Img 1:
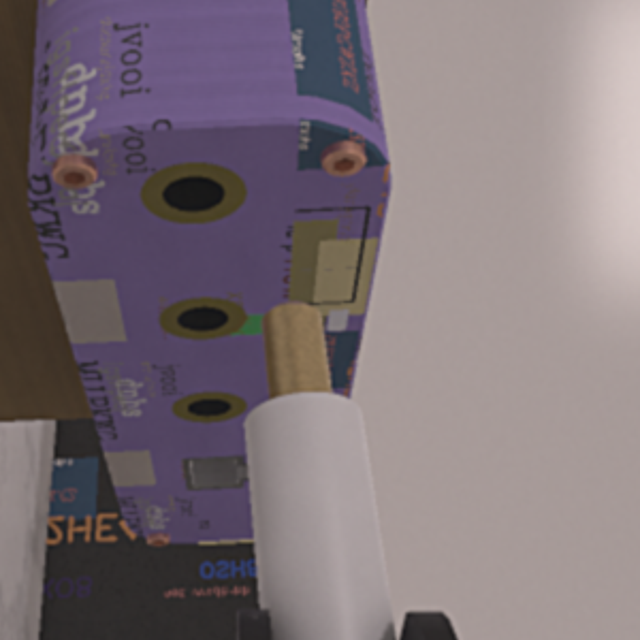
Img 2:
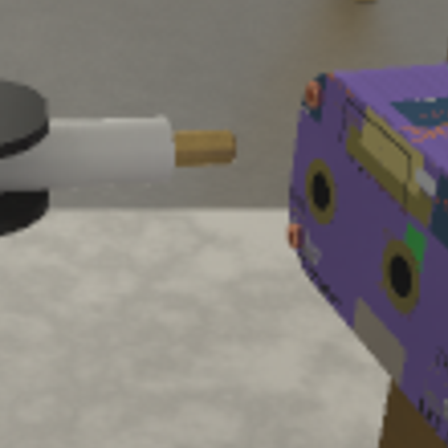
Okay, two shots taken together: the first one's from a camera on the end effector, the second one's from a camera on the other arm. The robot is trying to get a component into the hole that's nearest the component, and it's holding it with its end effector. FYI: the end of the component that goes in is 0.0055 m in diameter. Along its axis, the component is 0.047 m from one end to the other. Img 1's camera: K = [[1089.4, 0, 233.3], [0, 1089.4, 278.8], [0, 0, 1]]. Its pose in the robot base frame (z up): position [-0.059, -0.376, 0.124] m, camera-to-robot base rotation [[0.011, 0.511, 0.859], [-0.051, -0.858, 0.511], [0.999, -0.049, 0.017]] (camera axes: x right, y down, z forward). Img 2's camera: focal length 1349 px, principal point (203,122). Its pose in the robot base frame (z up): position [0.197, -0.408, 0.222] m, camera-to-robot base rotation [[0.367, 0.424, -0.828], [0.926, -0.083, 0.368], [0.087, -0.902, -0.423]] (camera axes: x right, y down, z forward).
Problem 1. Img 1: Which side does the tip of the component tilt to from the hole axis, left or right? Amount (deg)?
Left, 1 degree

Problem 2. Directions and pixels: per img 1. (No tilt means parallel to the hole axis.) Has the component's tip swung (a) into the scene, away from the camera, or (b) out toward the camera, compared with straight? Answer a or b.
a

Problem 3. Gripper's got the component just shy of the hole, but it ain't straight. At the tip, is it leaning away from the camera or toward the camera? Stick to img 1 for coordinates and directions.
Away
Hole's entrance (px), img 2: (320,191)
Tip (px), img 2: (232,146)
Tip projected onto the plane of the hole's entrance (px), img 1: (278,177)
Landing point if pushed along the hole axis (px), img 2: (321,138)
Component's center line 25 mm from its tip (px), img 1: (322,580)
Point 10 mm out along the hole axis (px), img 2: (263,198)

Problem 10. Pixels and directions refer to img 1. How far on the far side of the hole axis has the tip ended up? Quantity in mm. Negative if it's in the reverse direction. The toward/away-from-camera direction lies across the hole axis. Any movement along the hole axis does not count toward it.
-2.0

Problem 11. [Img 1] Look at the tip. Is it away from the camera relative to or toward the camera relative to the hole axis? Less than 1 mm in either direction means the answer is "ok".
Toward
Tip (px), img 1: (290,312)
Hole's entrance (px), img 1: (193,194)
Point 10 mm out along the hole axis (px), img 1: (197,280)
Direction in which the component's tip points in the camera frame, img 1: [-0.07, -0.82, 0.56]
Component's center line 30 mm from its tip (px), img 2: (40,155)

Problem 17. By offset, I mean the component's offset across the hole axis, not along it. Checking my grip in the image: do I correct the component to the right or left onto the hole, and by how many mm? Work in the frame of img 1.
Left, 8.5 mm

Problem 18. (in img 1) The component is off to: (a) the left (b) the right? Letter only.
b
